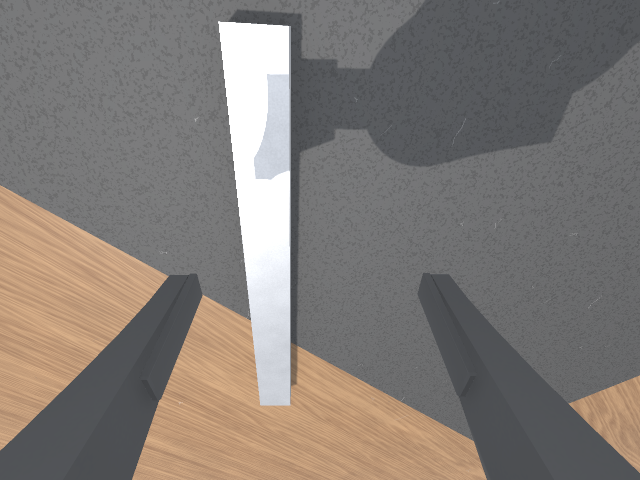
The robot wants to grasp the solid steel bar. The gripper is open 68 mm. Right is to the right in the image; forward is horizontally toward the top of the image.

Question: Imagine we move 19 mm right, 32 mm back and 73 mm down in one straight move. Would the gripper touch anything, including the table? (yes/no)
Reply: yes

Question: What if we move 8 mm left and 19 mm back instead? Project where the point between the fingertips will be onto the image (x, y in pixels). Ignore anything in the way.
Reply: [289, 325]

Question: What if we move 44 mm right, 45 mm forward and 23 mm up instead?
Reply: [569, 174]

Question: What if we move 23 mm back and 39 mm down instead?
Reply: [311, 262]

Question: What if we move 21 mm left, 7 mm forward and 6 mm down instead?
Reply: [243, 253]
